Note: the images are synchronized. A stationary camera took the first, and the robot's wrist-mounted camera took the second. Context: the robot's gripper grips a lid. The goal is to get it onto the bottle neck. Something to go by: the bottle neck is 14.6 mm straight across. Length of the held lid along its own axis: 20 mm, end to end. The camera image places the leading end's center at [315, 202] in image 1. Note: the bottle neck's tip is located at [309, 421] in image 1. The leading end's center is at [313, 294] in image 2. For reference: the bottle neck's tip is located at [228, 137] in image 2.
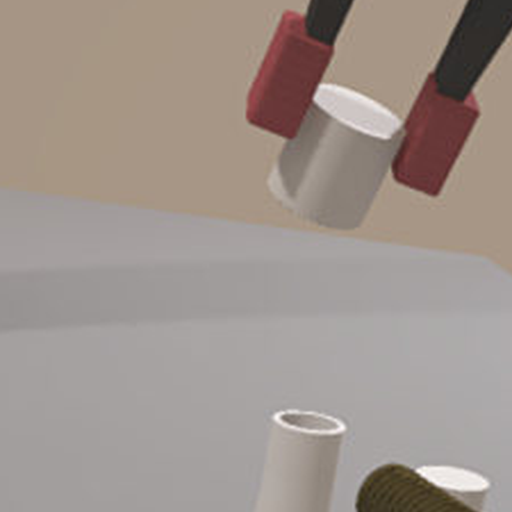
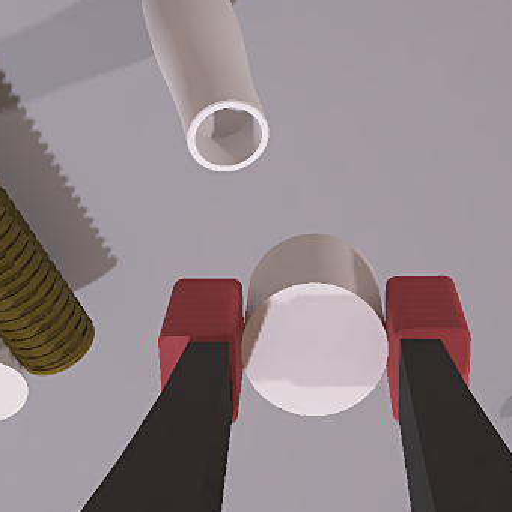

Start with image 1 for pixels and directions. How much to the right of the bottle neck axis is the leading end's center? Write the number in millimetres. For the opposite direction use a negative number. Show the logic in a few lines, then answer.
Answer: Leading end at [315, 202], bottle neck at [309, 421]
Gap along the axis ≈ 43.1 mm
Pushed straight on, it lands at [280, 415]
Its miss has a component of 29.8 px to the left
Scale that way ≈ 5.09 px/mm
Offset = 29.8 / 5.09 = 5.9 mm
So: -5.9
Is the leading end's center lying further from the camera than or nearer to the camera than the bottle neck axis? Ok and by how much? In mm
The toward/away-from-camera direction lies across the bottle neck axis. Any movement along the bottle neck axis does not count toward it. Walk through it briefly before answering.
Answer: Image 1: leading end at [315, 202], bottle neck at [309, 421]
Image 2: leading end at [313, 294], bottle neck at [228, 137]
Let g be the gap along the axis, d the offset away from image 1's camera, and s the offset to the right in image 1
s ≈ -5.9 mm
In image 1 it looks 41.9 mm out along the axis: 0.96 g + 0.26 d = 41.9
In image 2 it looks 26.3 mm out along the axis: 0.54 g + 0.78 d - 0.32 s = 26.3
Solving: g = 43.3 mm, d = 1.3 mm
So: 1.3 mm further
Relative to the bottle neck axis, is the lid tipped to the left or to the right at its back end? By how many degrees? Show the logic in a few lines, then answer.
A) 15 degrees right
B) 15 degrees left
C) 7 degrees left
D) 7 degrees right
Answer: Leading end at [315, 202]
20 mm back along its center line: [357, 113]
If it were straight, that would be at [331, 99]
The difference has a component of 27.5 px to the right
At about 5.33 px/mm, that's 27.5 / 5.33 = 5.2 mm
Its back end leans asin(5.2 / 20) = 15° that way, so its leading end points to the left
So: A
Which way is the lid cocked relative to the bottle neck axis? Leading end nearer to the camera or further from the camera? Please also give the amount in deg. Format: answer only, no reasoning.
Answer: 16 degrees further
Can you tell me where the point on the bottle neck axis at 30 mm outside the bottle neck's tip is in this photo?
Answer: [334, 274]
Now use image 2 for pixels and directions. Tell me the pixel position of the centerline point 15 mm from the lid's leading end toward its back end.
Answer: [314, 335]
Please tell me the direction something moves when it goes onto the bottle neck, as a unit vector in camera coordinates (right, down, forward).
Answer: [-0.22, -0.64, 0.74]
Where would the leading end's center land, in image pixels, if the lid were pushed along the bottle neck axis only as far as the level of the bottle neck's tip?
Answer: [260, 144]
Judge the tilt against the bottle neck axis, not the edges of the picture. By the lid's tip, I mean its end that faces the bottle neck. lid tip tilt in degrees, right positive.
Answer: 7
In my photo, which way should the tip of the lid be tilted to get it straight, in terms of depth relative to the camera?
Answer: Toward the camera
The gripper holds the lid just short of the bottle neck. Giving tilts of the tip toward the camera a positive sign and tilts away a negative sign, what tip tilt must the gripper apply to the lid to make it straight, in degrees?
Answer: +21°
